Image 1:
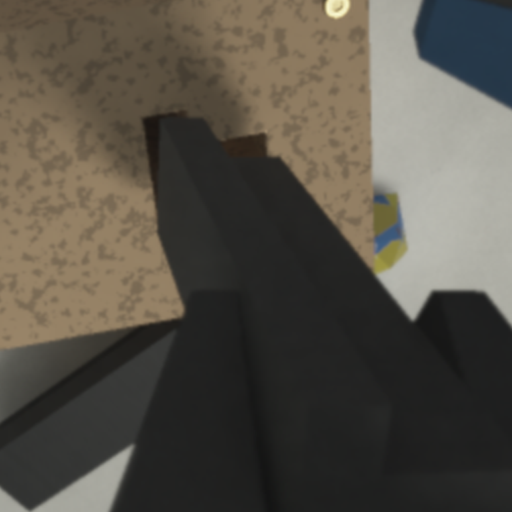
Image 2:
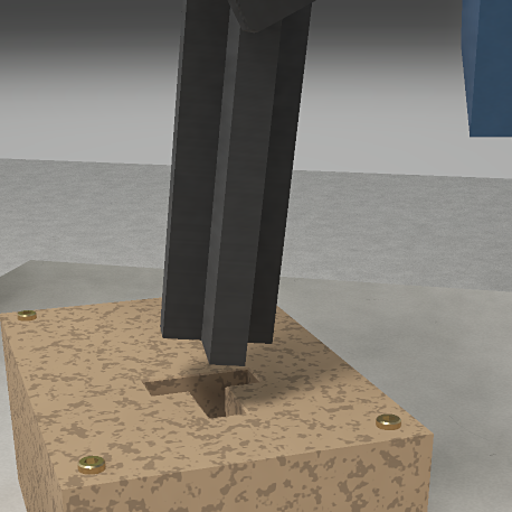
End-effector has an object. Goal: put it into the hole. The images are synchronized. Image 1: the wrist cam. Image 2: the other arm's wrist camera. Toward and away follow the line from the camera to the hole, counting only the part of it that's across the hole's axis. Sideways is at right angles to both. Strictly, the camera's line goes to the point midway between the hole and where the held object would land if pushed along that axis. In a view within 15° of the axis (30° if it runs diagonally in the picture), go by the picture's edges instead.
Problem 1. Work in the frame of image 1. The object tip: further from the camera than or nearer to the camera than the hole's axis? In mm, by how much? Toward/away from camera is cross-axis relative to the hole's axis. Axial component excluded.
nearer, 1.6 mm
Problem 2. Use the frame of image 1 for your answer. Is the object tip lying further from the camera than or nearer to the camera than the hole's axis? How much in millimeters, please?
nearer, 1.6 mm
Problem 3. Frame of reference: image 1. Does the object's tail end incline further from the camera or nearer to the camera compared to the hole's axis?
nearer
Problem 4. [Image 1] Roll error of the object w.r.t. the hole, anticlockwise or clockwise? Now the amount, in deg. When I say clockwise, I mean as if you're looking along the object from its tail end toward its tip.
clockwise, 10.0 degrees
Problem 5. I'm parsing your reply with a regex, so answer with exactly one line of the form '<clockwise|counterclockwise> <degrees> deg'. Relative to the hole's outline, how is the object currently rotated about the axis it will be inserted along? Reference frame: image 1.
clockwise 10.0 deg
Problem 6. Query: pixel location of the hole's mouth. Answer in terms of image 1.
(208, 161)
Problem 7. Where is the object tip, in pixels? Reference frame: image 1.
(218, 175)
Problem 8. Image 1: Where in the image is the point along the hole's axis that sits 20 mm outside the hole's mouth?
(234, 217)
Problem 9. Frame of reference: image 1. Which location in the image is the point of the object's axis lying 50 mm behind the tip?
(306, 324)
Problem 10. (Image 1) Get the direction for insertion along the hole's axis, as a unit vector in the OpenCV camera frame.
[-0.07, -0.47, 0.88]
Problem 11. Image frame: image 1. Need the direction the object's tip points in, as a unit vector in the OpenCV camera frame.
[-0.06, -0.37, 0.93]
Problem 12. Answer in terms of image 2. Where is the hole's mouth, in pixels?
(211, 393)
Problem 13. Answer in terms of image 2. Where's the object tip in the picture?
(220, 346)
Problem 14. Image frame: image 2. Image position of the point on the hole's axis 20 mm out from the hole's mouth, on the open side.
(209, 285)
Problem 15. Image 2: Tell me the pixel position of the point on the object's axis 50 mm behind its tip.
(248, 42)
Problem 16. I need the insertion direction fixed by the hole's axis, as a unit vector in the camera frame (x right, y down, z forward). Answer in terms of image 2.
[0.01, 0.91, 0.42]
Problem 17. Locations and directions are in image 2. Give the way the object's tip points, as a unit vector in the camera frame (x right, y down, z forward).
[-0.10, 0.91, 0.39]
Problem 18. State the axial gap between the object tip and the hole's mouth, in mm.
8.7 mm
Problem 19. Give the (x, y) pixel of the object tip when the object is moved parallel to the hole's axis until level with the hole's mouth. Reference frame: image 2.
(220, 392)
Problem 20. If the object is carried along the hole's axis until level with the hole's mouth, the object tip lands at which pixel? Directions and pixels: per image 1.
(208, 152)
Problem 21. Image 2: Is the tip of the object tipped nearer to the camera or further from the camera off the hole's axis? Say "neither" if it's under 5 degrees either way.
neither
